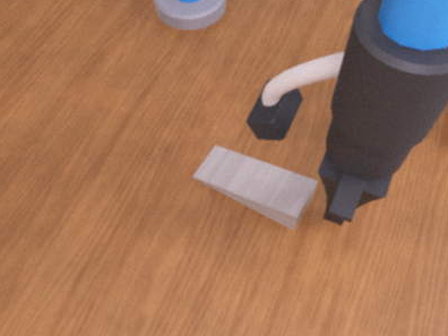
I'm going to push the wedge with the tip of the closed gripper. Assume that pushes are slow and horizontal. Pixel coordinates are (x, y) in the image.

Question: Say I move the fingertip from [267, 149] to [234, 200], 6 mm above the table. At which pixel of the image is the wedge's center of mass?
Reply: [266, 188]

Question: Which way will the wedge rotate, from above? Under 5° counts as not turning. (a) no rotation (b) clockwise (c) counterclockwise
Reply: c
